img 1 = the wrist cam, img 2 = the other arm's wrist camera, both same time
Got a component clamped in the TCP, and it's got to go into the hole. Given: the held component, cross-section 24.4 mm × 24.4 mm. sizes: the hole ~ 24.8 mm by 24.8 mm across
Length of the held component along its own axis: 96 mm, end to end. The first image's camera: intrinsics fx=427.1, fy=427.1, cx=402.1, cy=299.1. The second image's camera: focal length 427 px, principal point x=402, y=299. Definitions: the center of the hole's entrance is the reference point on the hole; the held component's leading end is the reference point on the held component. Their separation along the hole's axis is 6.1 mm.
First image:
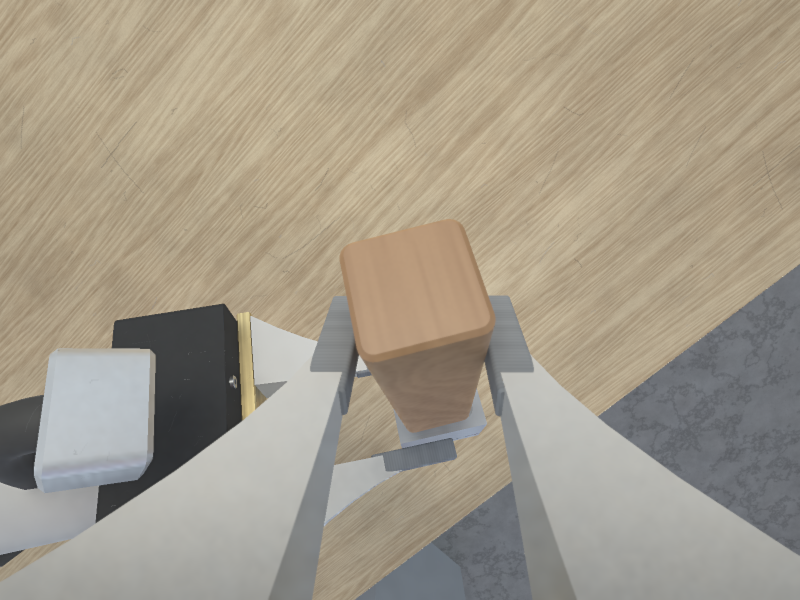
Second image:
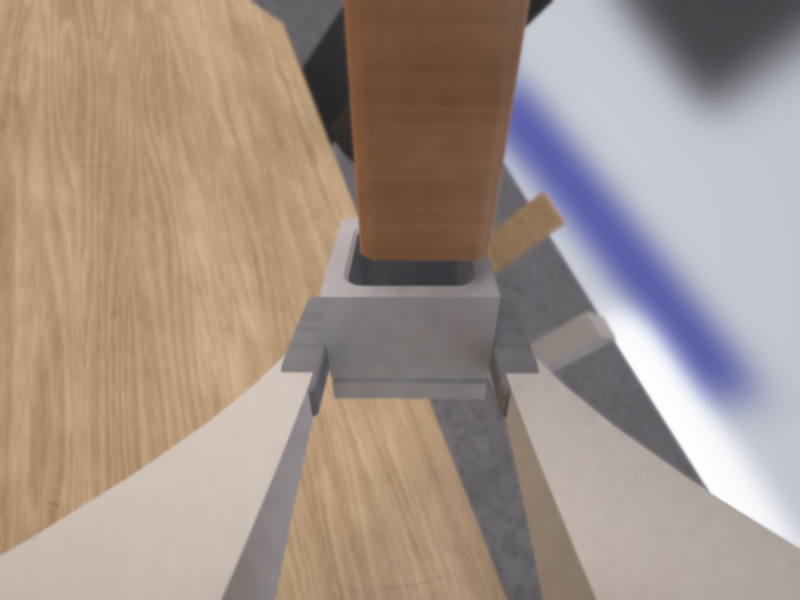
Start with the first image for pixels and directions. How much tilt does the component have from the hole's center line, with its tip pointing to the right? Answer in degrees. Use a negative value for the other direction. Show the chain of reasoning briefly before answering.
Tip at x=431, y=394
50 mm back along its center line: x=425, y=356
If it were straight, that would be at x=434, y=352
The difference has a component of 10.1 px to the left
At about 3.64 px/mm, that's 10.1 / 3.64 = 2.8 mm
Its rear end leans asin(2.8 / 50) = 3° that way, so its tip points to the right
Final answer: 3

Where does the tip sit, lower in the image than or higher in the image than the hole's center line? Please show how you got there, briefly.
Tip at x=431, y=394, hole at x=433, y=390
Gap along the axis ≈ 6.1 mm
Pushed straight in, it lands at x=430, y=398
Its miss has a component of 7.7 px toward the bottom of the picture
Scale that way ≈ 2.52 px/mm
Offset = 7.7 / 2.52 = 3.1 mm
Final answer: Lower

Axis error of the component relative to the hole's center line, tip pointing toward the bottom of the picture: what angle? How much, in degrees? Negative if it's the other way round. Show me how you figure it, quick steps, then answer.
Tip at x=431, y=394
50 mm back along its center line: x=425, y=356
If it were straight, that would be at x=434, y=352
The difference has a component of 4.7 px toward the bottom of the picture
At about 3.47 px/mm, that's 4.7 / 3.47 = 1.4 mm
Its rear end leans asin(1.4 / 50) = 2° that way, so its tip points toward the top of the picture
Final answer: -2

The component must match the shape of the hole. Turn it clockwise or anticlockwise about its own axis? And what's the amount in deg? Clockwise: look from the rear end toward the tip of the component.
Clockwise, 1 degree

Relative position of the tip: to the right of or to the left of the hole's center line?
Left

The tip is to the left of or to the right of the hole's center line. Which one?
Left

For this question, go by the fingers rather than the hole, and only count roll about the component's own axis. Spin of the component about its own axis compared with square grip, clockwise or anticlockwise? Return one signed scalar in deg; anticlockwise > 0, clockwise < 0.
14
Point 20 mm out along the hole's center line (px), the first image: x=434, y=376
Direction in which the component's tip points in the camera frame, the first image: [0.09, 0.41, 0.91]
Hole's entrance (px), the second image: x=409, y=251
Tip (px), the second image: x=422, y=230
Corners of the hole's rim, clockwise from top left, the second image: x=358, y=226, x=460, y=226, x=473, y=283, x=346, y=283
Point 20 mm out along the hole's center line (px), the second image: x=409, y=160
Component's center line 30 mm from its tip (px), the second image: x=429, y=68
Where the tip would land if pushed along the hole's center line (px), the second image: x=422, y=255

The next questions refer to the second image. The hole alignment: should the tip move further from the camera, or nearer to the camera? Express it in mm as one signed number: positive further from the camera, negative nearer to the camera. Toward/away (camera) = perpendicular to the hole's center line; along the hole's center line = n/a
1.7

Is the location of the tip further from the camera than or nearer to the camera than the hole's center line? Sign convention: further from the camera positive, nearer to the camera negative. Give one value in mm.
-1.7
